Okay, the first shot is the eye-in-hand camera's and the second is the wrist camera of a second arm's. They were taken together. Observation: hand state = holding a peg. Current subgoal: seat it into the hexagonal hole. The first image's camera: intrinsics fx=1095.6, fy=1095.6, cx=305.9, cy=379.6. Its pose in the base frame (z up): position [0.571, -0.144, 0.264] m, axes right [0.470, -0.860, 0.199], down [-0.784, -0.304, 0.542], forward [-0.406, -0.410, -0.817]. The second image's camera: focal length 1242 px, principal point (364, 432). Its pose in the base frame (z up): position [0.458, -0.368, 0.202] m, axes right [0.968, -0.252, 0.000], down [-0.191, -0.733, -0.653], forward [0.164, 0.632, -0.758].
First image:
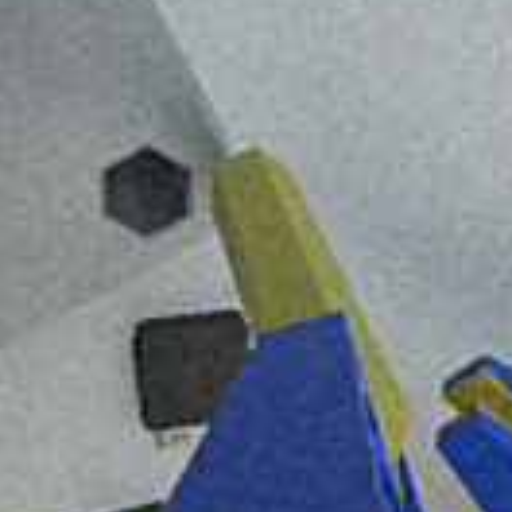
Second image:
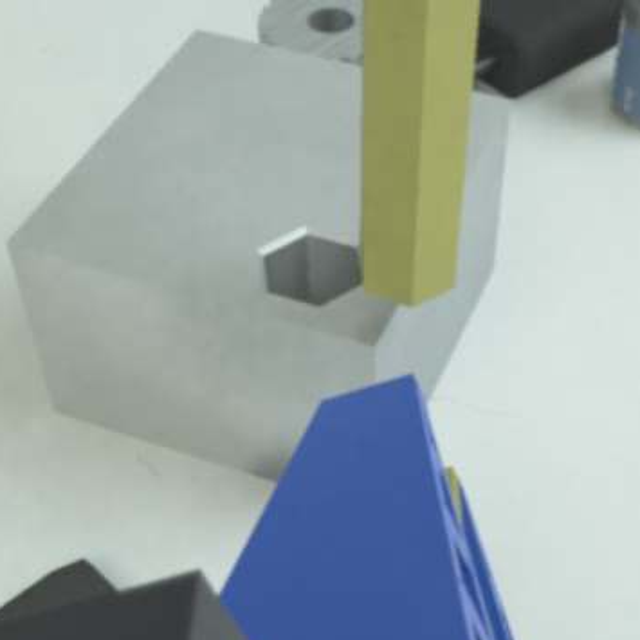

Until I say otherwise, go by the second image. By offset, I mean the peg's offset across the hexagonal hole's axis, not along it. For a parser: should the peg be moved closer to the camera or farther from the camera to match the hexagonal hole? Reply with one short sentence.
It should be moved farther from the camera.
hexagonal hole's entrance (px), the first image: (147, 195)
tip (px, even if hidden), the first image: (250, 186)
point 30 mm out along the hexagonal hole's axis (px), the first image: (160, 259)
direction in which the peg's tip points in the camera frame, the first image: [-0.20, -0.53, 0.82]
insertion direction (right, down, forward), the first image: [-0.20, -0.54, 0.82]
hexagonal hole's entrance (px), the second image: (312, 265)
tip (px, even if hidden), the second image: (406, 274)
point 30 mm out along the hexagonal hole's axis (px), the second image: (306, 129)
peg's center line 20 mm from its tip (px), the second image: (411, 180)
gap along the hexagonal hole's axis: 8.8 mm
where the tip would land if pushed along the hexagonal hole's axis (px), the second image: (405, 311)
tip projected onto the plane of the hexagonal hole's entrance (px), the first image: (243, 170)
